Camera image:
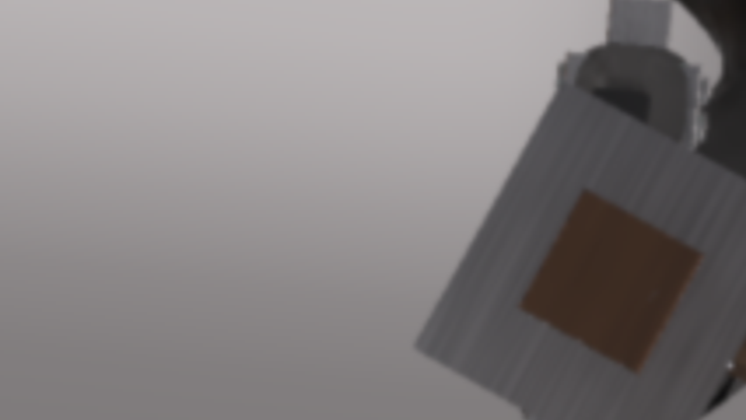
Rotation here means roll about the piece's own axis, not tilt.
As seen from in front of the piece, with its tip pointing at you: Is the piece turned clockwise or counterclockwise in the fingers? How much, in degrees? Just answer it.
Clockwise, 23°
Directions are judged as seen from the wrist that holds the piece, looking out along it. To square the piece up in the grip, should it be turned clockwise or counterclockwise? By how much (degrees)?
Clockwise, 23°
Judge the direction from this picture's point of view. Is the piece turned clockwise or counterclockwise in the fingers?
Clockwise
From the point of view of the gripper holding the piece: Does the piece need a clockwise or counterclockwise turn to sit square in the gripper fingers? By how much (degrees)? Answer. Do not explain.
Clockwise, 23°
